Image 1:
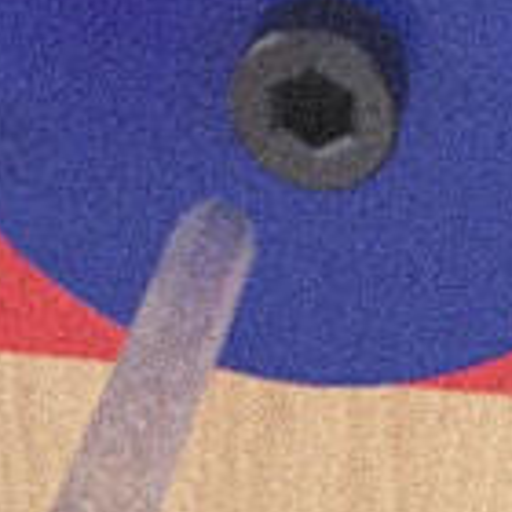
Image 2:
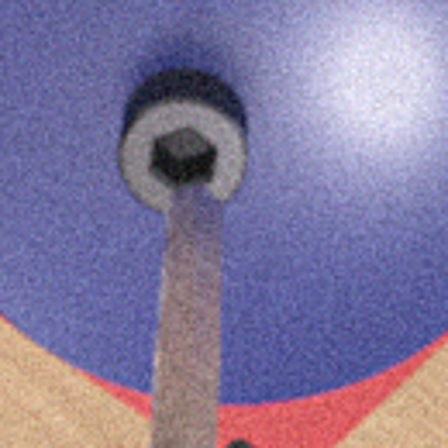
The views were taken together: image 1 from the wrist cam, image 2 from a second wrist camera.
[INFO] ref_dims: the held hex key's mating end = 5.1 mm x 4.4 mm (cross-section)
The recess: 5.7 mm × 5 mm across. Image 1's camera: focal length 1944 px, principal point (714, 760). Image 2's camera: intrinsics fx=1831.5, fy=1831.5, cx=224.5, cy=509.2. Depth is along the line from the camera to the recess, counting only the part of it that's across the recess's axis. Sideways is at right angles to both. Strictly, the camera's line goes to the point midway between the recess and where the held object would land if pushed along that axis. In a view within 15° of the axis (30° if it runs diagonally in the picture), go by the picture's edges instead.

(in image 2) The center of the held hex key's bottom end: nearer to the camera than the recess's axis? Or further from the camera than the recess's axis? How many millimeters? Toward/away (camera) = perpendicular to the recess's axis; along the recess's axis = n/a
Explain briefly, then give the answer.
Image 2: tip at (194, 210), recess at (183, 160)
Image 1: tip at (219, 232), recess at (313, 115)
Let g be the gap along the axis, d the offset away from image 2's camera, and s the offset to the right in image 2
s ≈ 1.3 mm
In image 2 it looks 4.0 mm out along the axis: 0.43 g + 0.9 d - 0.01 s = 4.0
In image 1 it looks 9.1 mm out along the axis: 0.43 g - 0.75 d - 0.5 s = 9.1
Solving: g = 16.6 mm, d = -3.5 mm
Answer: 3.5 mm nearer
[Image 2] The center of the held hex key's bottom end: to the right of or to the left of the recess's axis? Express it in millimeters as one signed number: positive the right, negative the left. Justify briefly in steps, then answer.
Tip at (194, 210), recess at (183, 160)
Gap along the axis ≈ 16.6 mm
Pushed straight in, it lands at (199, 125)
Its miss has a component of 14.1 px to the right
Scale that way ≈ 11.05 px/mm
Offset = 14.1 / 11.05 = 1.3 mm
Answer: 1.3
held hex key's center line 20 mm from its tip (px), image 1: (153, 395)
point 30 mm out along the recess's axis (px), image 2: (172, 330)
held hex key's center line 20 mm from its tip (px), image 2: (188, 335)
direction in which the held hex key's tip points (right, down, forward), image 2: [0.01, -0.59, 0.81]
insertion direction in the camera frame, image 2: [0.01, -0.59, 0.81]
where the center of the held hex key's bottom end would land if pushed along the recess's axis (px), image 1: (262, 124)
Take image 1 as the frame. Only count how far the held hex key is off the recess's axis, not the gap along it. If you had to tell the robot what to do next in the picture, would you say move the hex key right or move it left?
I'd say move it right.
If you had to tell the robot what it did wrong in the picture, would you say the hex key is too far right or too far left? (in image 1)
I'd say it's too far left.
